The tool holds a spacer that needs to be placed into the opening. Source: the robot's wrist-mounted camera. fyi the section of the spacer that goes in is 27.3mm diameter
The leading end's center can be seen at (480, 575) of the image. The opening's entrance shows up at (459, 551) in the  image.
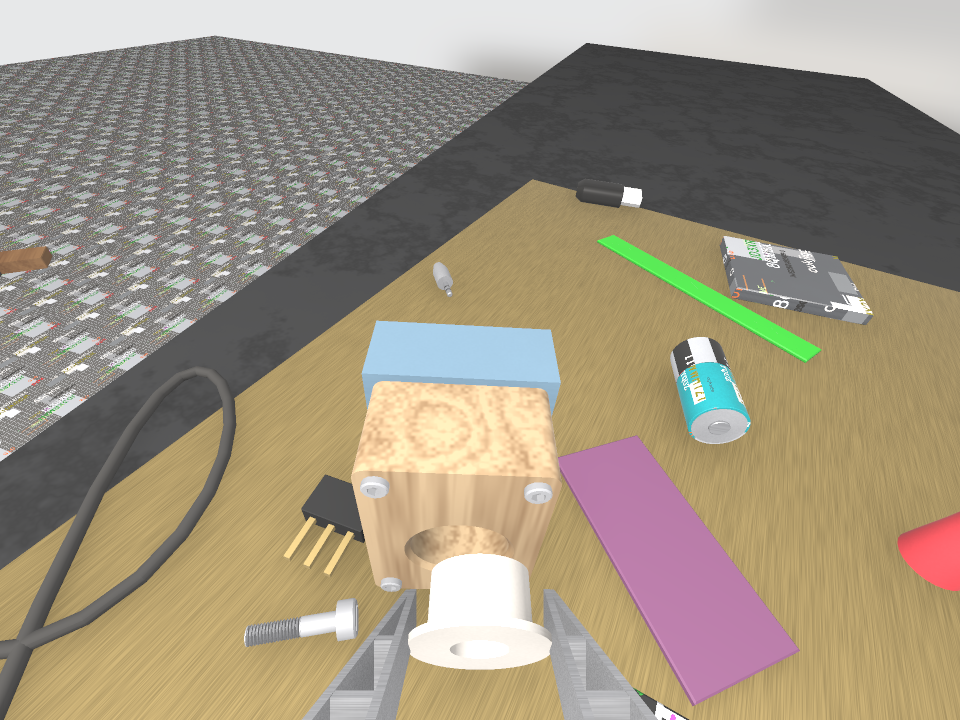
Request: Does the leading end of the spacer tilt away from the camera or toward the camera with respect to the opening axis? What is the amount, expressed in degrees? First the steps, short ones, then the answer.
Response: If it were straight, the spacer would be seen about 68° from end-on
It's seen about 68° from end-on
Its back end leans 68 - 68 = 0°
Final answer: 0°
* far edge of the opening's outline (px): (459, 572)
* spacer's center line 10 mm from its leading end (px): (480, 614)
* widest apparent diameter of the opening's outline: 99 px
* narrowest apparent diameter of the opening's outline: 44 px
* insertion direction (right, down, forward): [0.00, -0.67, 0.74]
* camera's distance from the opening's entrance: 14.2 cm
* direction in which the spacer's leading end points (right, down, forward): [0.00, -0.67, 0.74]
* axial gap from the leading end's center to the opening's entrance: 6.6 mm
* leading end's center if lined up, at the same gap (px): (458, 575)
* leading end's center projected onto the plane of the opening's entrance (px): (480, 551)
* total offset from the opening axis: 6.0 mm
